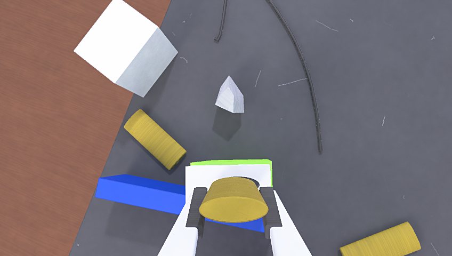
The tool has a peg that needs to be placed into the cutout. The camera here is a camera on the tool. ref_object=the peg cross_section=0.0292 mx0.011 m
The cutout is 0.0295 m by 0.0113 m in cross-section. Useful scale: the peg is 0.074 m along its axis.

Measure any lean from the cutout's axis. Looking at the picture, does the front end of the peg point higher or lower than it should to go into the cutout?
higher

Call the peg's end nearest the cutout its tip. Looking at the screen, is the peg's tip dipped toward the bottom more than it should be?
No

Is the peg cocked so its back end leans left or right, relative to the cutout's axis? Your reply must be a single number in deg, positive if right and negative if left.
5

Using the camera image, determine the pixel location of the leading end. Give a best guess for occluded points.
[233, 185]

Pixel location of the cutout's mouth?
[237, 185]

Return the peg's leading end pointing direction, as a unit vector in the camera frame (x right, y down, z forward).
[0.02, 0.05, 1.00]

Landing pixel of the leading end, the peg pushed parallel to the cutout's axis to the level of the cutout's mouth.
[233, 184]
